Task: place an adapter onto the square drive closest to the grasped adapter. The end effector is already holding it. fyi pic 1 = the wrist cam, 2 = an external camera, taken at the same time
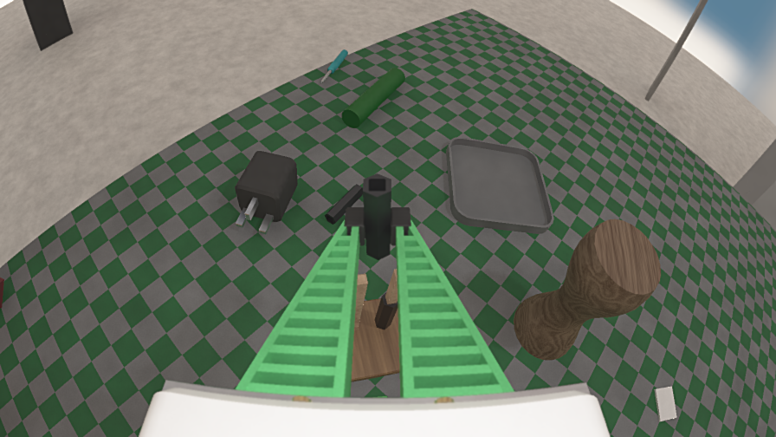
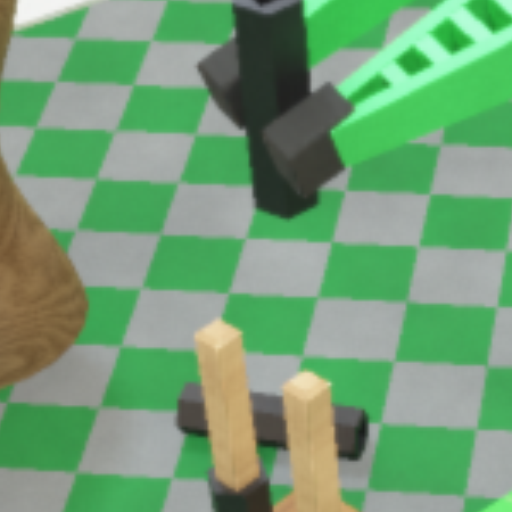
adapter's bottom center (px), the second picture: (286, 194)
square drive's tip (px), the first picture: (361, 278)
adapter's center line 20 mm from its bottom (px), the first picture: (377, 223)
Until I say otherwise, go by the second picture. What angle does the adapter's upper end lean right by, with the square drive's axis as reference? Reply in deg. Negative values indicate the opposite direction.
1
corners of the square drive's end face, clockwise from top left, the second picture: (284, 382), (305, 367), (325, 379), (305, 394)
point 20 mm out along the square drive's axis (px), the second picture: (295, 293)
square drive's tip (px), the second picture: (305, 381)
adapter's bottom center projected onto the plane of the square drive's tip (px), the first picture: (370, 283)
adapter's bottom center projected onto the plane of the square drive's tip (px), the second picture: (304, 359)
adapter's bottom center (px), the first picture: (378, 249)
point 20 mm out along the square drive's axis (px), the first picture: (364, 260)
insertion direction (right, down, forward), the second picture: [0.04, 0.70, 0.71]
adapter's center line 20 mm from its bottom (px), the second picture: (278, 105)
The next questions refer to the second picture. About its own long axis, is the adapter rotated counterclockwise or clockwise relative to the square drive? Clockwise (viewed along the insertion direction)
clockwise
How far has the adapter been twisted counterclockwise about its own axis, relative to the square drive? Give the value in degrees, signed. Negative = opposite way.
-14
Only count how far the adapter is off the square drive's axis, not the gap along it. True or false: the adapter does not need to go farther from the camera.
True
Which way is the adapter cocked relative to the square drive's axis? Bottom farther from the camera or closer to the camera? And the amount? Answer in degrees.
8° farther
